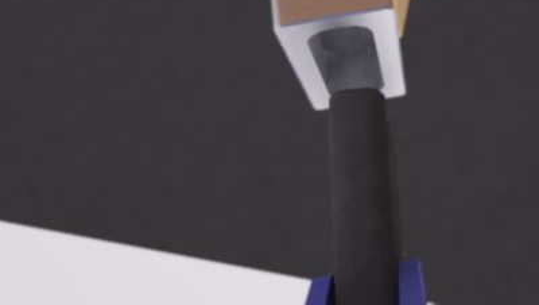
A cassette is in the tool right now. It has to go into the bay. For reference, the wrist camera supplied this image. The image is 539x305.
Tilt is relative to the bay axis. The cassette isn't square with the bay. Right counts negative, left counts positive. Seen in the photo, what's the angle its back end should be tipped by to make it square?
-5°
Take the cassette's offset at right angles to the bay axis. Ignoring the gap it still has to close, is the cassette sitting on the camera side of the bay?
No
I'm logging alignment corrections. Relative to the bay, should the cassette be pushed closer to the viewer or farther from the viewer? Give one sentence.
It should be pushed closer to the viewer.
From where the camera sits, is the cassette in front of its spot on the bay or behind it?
behind
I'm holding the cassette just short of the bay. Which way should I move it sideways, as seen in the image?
Left.
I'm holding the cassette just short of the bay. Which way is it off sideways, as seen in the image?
Right.
